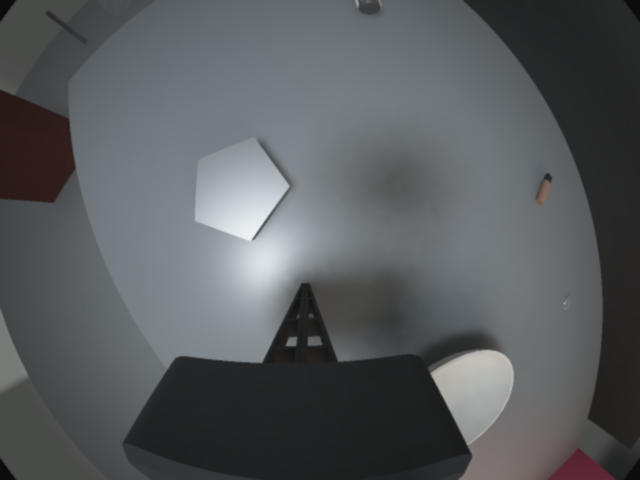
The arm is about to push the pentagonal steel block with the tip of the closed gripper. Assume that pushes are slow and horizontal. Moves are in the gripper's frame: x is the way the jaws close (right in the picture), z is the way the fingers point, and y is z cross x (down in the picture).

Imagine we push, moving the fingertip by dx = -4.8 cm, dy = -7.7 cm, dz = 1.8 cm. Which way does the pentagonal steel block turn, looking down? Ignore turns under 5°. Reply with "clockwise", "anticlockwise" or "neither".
neither
